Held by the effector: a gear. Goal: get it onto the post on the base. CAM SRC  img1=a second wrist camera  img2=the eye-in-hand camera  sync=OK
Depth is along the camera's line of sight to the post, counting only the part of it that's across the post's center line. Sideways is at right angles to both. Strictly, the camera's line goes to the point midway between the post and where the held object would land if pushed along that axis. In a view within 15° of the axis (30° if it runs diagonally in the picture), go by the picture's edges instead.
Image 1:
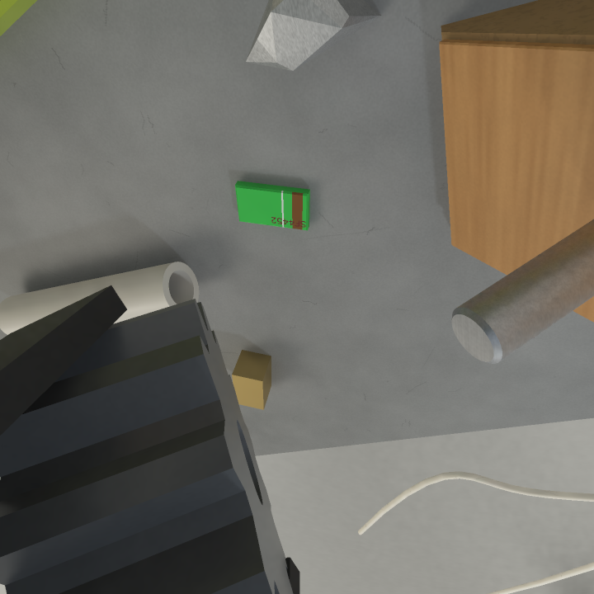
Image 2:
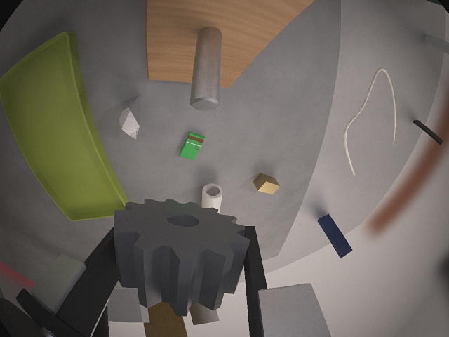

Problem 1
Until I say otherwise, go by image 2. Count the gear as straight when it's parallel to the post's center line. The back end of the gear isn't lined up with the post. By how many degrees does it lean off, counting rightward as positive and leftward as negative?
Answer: -9.7°
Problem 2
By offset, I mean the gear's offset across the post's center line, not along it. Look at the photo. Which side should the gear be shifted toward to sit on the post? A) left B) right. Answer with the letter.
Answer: B
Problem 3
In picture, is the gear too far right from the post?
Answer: No
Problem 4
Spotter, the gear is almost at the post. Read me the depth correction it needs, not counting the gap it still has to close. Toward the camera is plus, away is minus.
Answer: -2.8 mm
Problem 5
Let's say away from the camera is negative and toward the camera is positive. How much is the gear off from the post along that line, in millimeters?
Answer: +2.8 mm
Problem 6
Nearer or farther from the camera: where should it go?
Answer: farther
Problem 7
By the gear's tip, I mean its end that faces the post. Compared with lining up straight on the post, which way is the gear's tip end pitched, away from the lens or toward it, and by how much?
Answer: Toward the lens, 7.6°
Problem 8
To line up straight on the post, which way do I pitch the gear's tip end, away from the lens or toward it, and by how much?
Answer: Away from the lens, 7.6°
